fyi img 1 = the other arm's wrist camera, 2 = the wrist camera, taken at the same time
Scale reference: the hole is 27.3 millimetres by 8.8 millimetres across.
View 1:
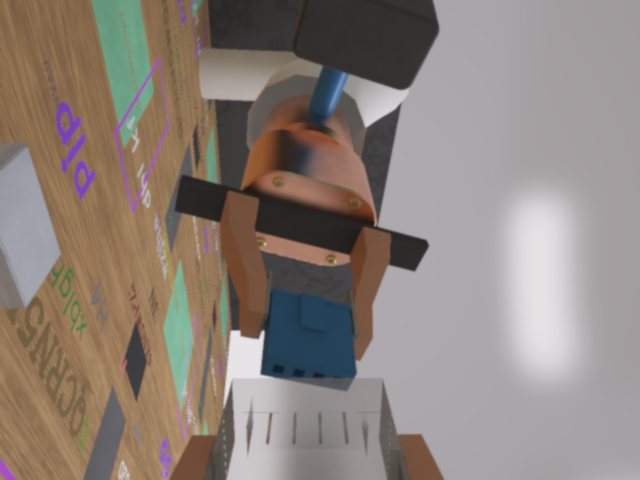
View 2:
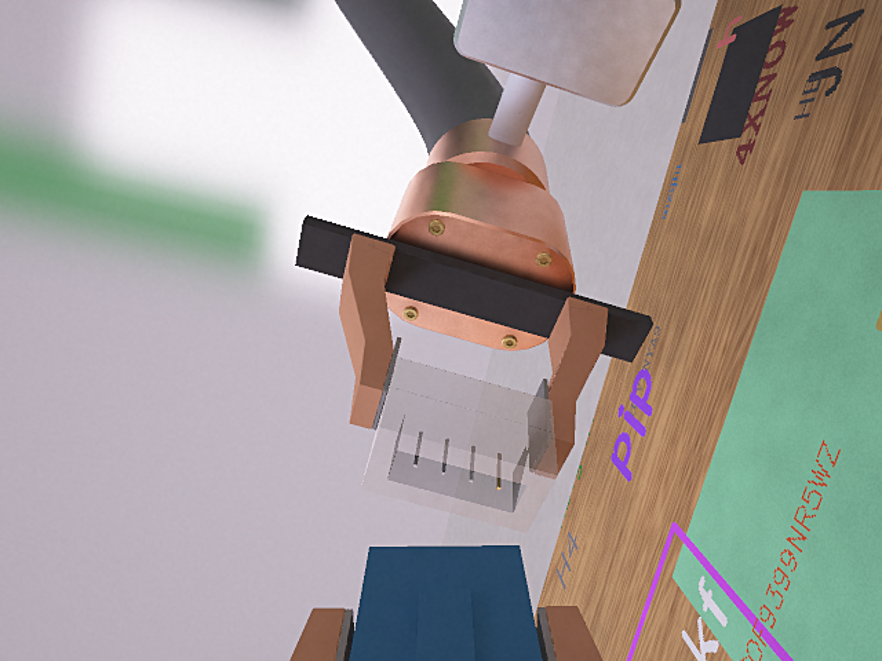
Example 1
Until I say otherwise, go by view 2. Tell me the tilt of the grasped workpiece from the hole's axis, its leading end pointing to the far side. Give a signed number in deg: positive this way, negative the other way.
+16
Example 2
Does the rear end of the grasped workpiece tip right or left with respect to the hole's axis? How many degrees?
right, 4°
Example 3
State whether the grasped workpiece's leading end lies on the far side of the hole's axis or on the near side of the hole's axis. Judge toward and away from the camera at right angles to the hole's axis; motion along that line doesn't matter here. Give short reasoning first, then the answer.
View 2: leading end at (444, 565), hole at (456, 482)
View 1: leading end at (308, 375), hole at (307, 409)
Let g be the gap along the axis, d the offset away from view 2's camera, and s the offset to the right in view 2
s ≈ -0.7 mm
In view 2 it looks 14.7 mm out along the axis: 0.72 g + 0.69 d = 14.7
In view 1 it looks 9.4 mm out along the axis: 0.61 g - 0.78 d + 0.17 s = 9.4
Solving: g = 18.4 mm, d = 2.2 mm
So: far side
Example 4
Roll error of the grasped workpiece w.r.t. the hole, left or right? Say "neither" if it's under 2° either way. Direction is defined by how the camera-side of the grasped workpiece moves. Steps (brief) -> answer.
Across its leading end, its midline runs from (370, 565) to (518, 564)
Matched to the hole, that would run from (372, 547) to (515, 582)
So it's rolled about 17° left
So: left
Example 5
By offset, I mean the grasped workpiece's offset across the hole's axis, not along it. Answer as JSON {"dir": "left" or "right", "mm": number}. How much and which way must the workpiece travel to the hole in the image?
{"dir": "right", "mm": 0.7}
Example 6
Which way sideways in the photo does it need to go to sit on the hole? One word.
right
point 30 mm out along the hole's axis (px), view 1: (307, 347)
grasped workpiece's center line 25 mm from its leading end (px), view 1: (308, 315)
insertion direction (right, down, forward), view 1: [0.02, 0.30, -0.95]
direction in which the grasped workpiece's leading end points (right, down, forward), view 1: [0.03, 0.56, -0.83]
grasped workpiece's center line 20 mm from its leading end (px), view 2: (445, 649)
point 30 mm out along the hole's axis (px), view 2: (443, 617)
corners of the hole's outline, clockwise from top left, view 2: (397, 450), (527, 485), (512, 513), (387, 479)
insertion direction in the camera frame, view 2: [0.09, -0.54, 0.84]
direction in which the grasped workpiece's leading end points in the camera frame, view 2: [0.00, -0.28, 0.96]
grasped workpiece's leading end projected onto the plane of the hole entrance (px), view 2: (452, 489)
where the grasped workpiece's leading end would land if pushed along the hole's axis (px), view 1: (308, 417)
